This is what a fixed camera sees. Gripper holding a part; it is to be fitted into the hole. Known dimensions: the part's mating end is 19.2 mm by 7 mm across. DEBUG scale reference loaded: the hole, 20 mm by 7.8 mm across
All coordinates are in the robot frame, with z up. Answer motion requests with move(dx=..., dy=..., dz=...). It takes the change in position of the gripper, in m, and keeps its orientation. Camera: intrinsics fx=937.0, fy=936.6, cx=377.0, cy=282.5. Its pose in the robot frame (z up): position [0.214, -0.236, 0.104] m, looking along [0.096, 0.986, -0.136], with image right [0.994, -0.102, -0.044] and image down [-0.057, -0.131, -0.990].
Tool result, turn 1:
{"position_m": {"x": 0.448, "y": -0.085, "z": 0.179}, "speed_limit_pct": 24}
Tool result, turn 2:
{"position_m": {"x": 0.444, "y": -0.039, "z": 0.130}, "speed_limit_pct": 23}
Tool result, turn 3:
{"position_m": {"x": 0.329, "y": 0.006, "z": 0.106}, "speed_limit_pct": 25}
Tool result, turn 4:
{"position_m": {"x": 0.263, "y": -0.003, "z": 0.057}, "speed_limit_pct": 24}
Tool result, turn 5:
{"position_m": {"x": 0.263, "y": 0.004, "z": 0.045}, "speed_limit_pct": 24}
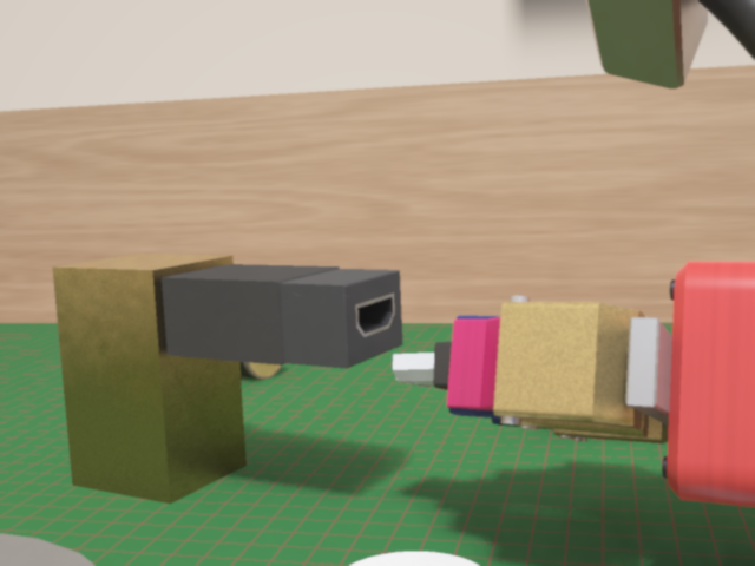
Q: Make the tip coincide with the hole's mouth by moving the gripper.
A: move(dx=-0.008, dy=0.006, dz=0.015)

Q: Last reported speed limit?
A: 24%
